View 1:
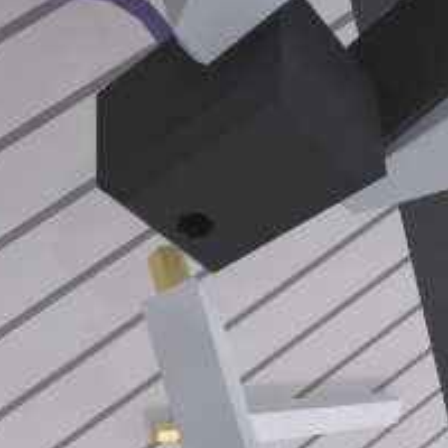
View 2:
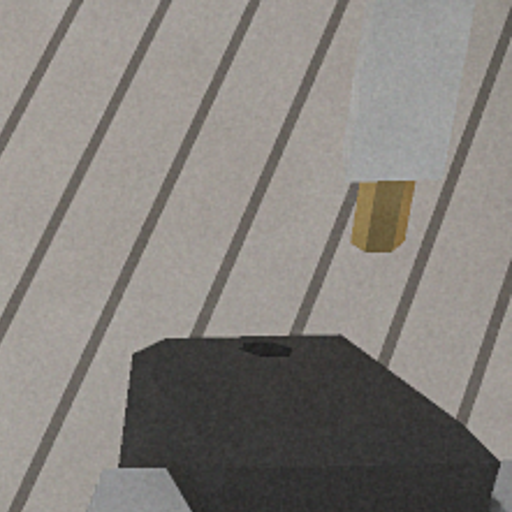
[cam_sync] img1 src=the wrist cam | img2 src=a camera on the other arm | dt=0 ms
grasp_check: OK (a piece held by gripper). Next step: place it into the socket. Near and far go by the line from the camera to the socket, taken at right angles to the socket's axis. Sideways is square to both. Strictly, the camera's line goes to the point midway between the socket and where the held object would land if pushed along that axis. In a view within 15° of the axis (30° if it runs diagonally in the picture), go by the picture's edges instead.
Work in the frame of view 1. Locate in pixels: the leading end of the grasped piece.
(165, 256)
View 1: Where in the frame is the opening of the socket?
(195, 226)
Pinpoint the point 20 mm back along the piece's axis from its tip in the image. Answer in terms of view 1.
(211, 413)
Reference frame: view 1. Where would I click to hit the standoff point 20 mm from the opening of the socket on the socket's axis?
(201, 372)
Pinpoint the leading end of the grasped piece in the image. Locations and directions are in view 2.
(376, 243)
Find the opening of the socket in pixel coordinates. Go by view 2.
(266, 348)
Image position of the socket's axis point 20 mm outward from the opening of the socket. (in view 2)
(309, 109)
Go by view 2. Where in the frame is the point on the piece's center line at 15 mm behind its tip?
(408, 57)
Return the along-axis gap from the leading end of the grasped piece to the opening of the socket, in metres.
0.0095 m
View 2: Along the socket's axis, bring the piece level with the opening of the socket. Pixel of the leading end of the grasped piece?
(353, 352)
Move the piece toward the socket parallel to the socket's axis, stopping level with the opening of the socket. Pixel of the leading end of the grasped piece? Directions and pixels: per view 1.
(163, 186)
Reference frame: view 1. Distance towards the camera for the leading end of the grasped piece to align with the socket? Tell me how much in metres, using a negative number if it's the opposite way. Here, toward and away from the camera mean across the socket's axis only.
-0.0063
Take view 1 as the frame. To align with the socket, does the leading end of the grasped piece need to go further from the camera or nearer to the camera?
further
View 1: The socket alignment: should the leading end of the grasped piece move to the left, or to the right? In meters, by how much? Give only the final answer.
right, 0.0034 m
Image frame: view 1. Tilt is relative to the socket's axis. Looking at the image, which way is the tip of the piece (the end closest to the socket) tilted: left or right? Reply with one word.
left
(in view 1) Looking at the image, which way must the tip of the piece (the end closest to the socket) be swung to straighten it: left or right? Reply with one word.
right
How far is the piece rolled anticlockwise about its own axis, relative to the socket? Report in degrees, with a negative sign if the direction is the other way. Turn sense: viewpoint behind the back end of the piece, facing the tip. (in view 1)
-18
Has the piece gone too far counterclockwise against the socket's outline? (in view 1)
No
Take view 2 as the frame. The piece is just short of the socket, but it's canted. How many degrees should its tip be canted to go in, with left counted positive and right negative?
+3°
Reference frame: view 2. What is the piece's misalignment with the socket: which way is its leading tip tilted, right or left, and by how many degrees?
Right, 3 degrees
